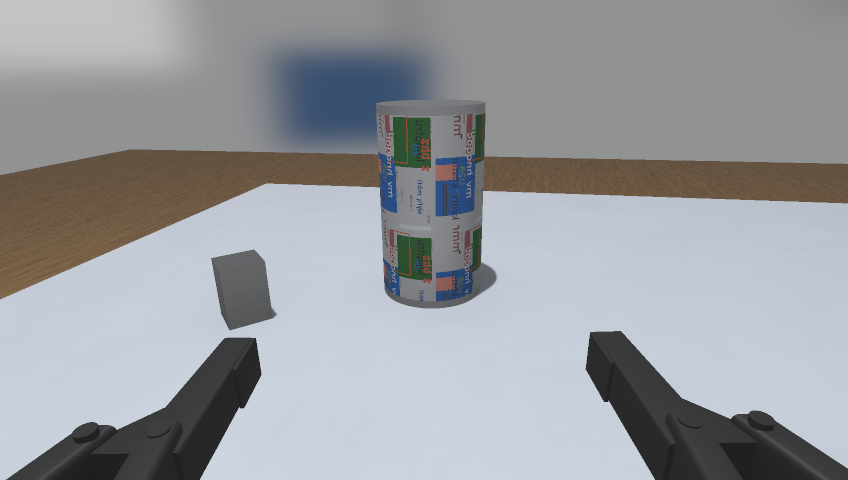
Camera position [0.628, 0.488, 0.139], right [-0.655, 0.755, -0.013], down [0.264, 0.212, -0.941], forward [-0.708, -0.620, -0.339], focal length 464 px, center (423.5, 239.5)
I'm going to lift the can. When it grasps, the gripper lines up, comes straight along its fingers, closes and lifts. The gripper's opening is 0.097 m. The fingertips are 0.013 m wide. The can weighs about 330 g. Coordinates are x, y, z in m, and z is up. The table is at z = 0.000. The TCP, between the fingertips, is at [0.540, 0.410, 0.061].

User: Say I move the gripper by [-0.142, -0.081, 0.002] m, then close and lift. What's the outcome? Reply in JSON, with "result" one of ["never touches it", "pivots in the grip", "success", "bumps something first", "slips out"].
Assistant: {"result": "bumps something first"}

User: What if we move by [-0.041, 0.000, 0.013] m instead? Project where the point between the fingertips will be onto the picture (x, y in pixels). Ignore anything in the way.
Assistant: [499, 269]

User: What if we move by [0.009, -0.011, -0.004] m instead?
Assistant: [376, 363]

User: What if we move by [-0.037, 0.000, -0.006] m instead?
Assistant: [491, 321]

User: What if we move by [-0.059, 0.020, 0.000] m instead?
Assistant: [574, 301]

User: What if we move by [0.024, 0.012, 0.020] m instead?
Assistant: [392, 341]

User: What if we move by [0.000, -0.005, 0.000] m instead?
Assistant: [411, 347]

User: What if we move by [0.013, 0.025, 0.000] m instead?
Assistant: [466, 414]

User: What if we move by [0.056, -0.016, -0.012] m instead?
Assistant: [223, 472]
